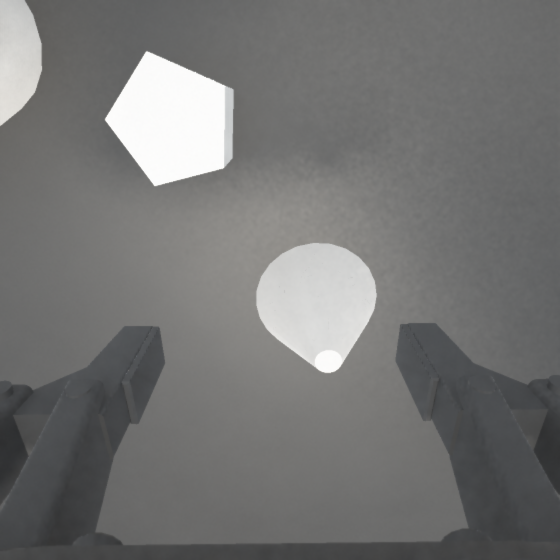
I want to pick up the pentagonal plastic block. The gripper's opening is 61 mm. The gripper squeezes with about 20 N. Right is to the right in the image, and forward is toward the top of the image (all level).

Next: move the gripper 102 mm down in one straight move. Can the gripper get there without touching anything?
Yes.
